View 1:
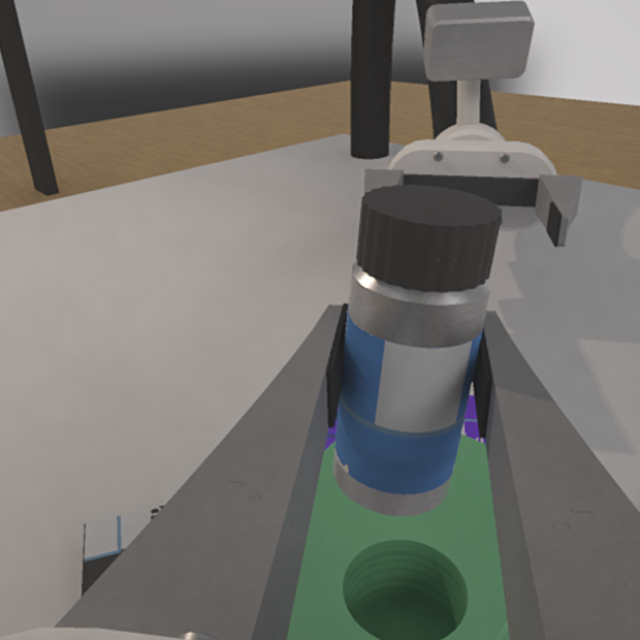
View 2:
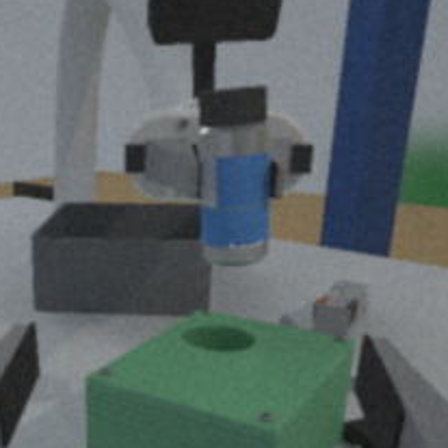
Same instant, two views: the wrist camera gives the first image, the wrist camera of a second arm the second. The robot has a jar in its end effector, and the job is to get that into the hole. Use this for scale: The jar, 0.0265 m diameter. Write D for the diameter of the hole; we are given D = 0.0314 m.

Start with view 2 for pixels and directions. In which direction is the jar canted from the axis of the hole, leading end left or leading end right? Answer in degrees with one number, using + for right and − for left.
5
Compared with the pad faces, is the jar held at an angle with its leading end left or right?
right
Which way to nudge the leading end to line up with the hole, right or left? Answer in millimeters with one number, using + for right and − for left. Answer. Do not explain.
-4.4
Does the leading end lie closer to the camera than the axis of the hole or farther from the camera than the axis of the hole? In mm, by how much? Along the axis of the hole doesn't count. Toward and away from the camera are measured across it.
0.0 mm
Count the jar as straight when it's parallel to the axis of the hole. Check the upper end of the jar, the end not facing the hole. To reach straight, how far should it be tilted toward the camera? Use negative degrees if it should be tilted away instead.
-2°
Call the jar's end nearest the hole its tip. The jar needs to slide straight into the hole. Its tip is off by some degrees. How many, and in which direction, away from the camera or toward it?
2 degrees, away from the camera.
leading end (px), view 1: [390, 479]
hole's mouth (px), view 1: [404, 588]
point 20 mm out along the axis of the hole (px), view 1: [407, 531]
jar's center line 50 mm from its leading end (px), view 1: [419, 279]
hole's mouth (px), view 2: [218, 337]
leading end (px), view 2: [235, 258]
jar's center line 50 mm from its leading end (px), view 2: [233, 131]
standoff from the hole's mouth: 35.3 mm
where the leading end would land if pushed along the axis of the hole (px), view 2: [229, 338]
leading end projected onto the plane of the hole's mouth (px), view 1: [387, 584]
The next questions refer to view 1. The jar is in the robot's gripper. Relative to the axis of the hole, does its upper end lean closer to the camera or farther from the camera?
farther
